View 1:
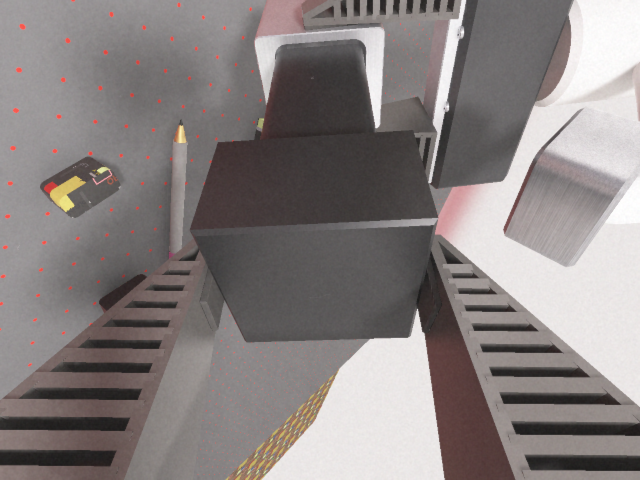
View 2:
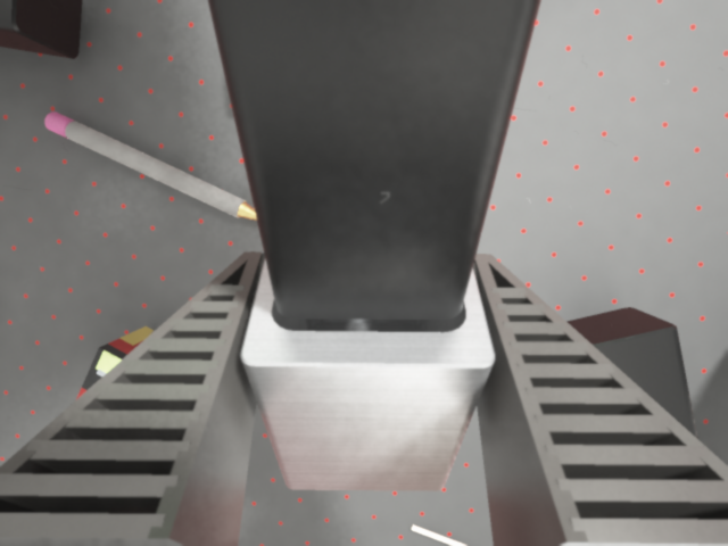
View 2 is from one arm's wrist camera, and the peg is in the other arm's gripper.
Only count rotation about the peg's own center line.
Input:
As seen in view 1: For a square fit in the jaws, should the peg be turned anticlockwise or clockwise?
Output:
clockwise
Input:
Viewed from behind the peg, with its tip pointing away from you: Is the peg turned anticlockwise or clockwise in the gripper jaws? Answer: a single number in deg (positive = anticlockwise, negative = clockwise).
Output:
5
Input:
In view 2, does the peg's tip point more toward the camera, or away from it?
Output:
away
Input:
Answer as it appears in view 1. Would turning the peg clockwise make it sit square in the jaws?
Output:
yes
